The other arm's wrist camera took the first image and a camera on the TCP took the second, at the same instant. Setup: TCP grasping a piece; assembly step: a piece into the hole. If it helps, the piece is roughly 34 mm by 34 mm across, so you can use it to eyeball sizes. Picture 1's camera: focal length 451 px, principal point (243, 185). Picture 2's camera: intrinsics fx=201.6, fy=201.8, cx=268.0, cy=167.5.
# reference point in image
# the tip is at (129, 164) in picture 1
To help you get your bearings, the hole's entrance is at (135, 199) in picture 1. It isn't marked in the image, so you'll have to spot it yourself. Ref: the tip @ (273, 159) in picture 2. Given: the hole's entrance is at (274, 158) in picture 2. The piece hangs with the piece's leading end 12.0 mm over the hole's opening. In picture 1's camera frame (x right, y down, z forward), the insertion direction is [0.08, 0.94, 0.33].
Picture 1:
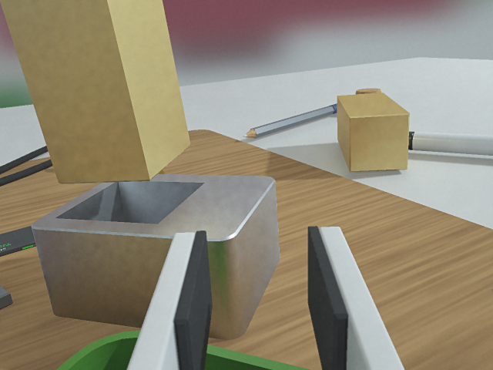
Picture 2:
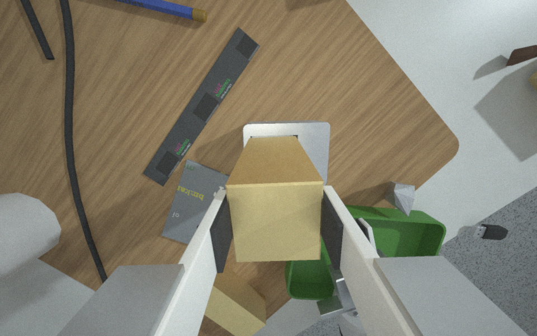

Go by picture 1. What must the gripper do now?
Swing the piece's back end 4° to the right, pivoting on its tip. Move the piece 3 mm nearer to the camera. Then guide it straight in.
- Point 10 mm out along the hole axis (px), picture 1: (130, 172)
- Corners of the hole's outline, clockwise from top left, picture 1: (54, 218), (118, 180), (204, 182), (157, 224)
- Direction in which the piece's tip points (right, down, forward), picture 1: [0.14, 0.92, 0.37]
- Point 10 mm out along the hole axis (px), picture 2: (275, 161)
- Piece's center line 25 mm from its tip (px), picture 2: (273, 170)
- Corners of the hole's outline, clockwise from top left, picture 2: (250, 136), (298, 134), (297, 180), (252, 181)
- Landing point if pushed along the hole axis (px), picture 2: (272, 155)
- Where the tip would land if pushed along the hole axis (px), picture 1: (134, 196)
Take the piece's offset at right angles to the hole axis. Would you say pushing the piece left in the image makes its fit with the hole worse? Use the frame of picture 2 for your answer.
Yes
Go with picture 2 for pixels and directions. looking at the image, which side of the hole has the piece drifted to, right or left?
left
